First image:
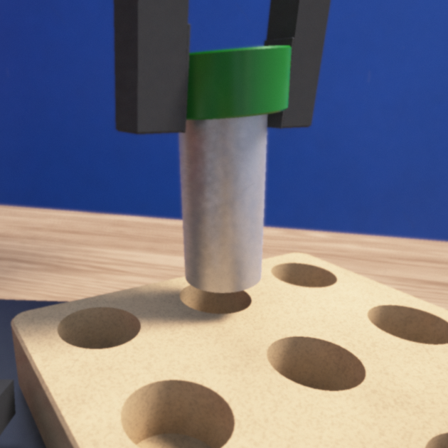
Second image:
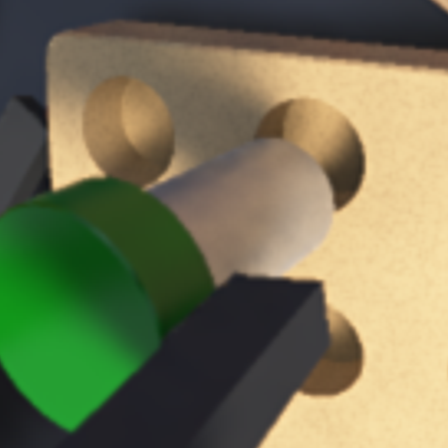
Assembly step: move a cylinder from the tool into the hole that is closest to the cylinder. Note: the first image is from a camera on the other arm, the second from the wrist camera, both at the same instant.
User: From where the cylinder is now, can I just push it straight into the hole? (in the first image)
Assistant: Not yet. Tilt the cylinder's back end 4.8° right and 3.0° away from the camera, pivoting on its tip. Move the cylinder 1.9 mm left and 6.1 mm away from the camera. Then guide it straight in.
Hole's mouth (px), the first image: (215, 296)
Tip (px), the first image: (222, 275)
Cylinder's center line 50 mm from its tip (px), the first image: (222, 118)
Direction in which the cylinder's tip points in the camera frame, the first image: [0.07, 0.90, 0.43]
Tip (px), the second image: (277, 199)
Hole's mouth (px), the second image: (307, 158)
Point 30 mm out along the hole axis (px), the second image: (250, 201)
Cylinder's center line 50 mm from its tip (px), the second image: (131, 287)
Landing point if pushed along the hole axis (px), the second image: (297, 183)
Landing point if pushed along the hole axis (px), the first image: (220, 304)

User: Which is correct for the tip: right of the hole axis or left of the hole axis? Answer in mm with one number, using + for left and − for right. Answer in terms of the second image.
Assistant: 3.0

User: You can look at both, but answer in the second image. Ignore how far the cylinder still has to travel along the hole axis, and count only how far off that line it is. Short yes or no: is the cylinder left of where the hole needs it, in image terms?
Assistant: Yes
